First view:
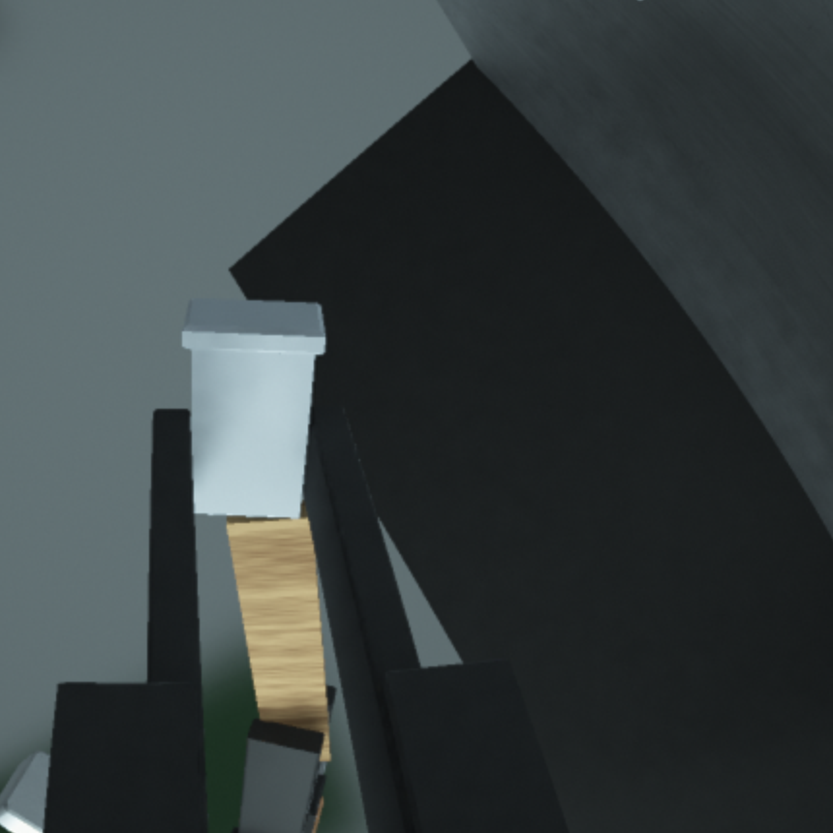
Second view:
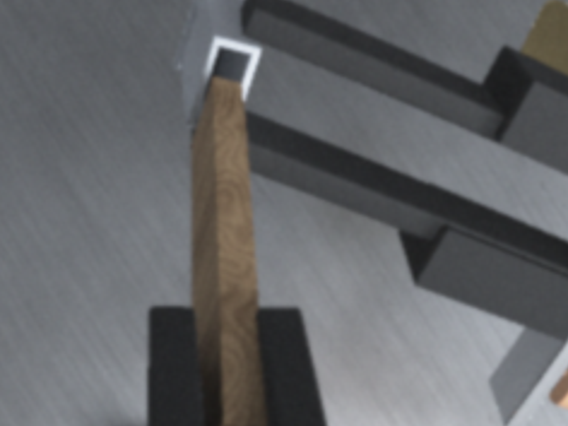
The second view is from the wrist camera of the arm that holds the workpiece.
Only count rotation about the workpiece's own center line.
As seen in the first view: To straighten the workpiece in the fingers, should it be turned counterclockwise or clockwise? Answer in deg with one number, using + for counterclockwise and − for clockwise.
-12.1
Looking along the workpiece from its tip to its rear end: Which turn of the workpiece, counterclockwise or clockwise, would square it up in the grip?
Clockwise
